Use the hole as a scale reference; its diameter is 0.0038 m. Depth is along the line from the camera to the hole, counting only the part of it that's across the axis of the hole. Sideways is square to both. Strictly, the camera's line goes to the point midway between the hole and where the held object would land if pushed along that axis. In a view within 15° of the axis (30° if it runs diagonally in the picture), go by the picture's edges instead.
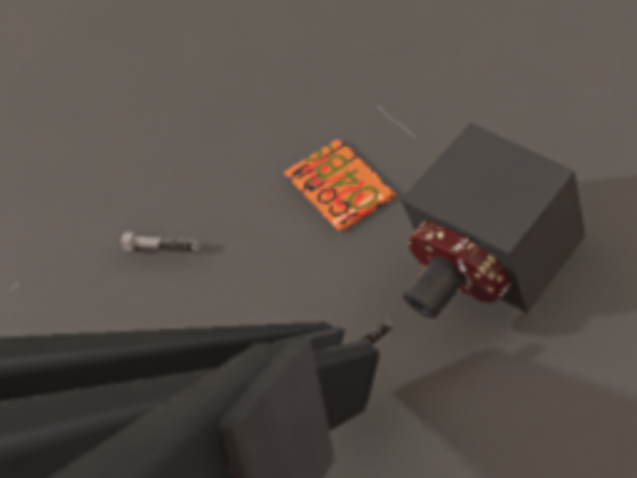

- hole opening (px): [418, 307]
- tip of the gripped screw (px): [389, 323]
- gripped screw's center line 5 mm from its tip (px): [372, 337]
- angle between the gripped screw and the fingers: 48°
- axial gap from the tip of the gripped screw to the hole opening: 7 mm
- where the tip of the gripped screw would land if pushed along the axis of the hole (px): [409, 299]
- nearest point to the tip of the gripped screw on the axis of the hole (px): [398, 331]
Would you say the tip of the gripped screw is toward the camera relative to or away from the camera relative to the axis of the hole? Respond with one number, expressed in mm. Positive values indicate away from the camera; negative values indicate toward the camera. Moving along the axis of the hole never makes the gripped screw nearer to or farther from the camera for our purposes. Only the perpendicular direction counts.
-1
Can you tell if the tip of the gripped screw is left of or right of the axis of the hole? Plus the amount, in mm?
3 mm left
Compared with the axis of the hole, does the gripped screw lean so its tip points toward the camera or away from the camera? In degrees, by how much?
Hard to tell from this view: probably between 41° toward and 6° away. A closer look or another angle would help.
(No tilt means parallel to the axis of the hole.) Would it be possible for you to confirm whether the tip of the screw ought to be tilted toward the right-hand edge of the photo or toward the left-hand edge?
It ought to be tilted toward the left-hand edge.
